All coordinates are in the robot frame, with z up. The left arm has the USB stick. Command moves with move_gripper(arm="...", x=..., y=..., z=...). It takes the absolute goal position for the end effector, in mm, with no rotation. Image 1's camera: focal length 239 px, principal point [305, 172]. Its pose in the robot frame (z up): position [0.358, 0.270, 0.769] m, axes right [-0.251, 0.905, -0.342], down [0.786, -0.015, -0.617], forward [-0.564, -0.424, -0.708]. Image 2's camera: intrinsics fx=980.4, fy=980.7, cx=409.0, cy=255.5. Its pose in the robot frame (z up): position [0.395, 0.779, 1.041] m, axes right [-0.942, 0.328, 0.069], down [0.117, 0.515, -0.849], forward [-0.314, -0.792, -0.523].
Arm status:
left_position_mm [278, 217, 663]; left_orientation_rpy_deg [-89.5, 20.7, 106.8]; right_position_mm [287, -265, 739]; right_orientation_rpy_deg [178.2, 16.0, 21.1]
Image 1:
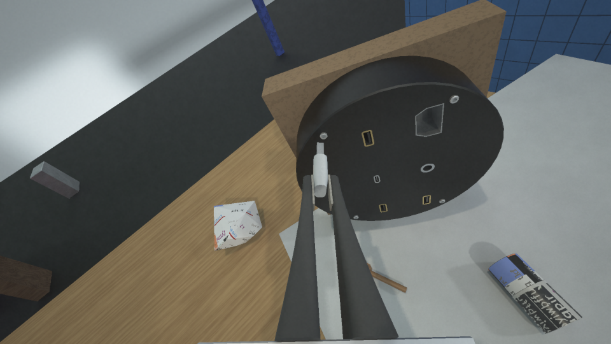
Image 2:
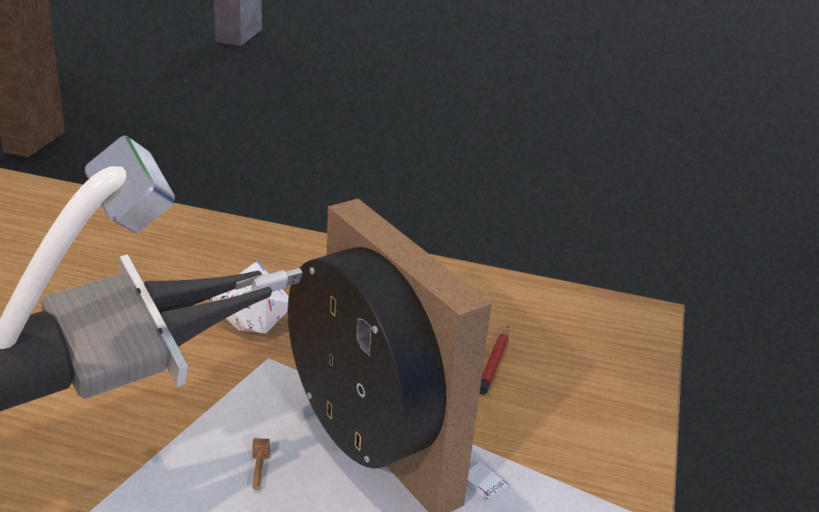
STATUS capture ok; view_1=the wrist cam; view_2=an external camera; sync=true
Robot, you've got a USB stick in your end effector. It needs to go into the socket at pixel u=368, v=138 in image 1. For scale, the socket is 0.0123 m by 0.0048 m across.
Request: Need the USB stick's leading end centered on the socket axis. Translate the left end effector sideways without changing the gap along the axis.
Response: move_gripper(arm="left", x=269, y=248, z=653)

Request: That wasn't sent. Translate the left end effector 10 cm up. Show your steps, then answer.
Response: Now at [278, 217, 663]
Move by [0, 0, 100]
x: 278 + 0 = 278
y: 217 + 0 = 217
z: 663 + 100 = 763
Answer: move_gripper(arm="left", x=278, y=217, z=763)
